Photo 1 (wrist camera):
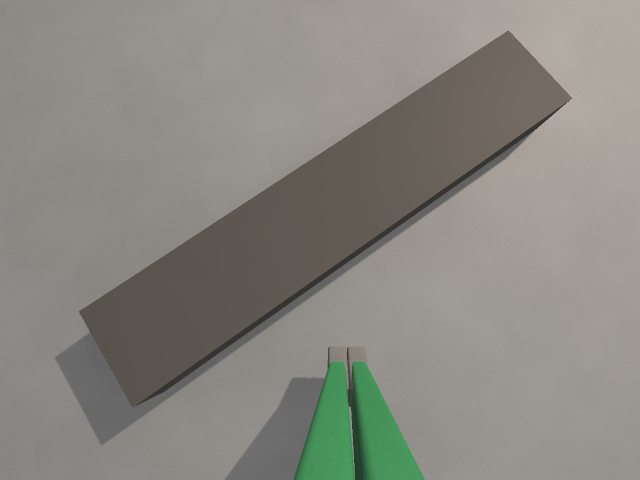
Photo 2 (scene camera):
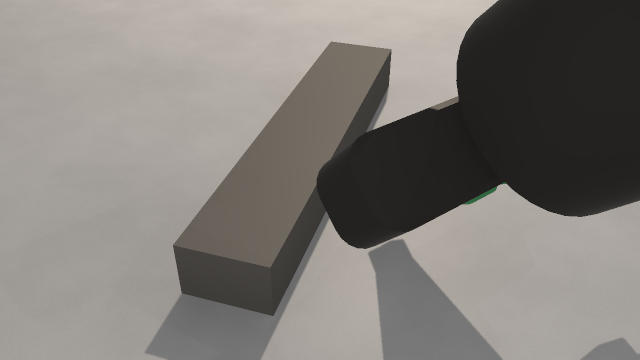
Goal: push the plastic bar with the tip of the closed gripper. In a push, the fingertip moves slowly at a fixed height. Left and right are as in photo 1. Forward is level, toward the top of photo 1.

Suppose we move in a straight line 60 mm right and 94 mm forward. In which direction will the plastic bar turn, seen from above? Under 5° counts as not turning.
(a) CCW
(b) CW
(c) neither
a

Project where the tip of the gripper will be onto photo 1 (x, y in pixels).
(484, 124)

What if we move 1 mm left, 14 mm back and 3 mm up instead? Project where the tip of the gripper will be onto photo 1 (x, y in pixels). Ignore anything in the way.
(344, 396)

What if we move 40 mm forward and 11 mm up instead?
(346, 243)

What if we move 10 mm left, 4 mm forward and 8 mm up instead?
(319, 346)

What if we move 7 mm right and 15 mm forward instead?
(363, 314)

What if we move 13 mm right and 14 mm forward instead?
(380, 315)

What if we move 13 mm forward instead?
(345, 320)
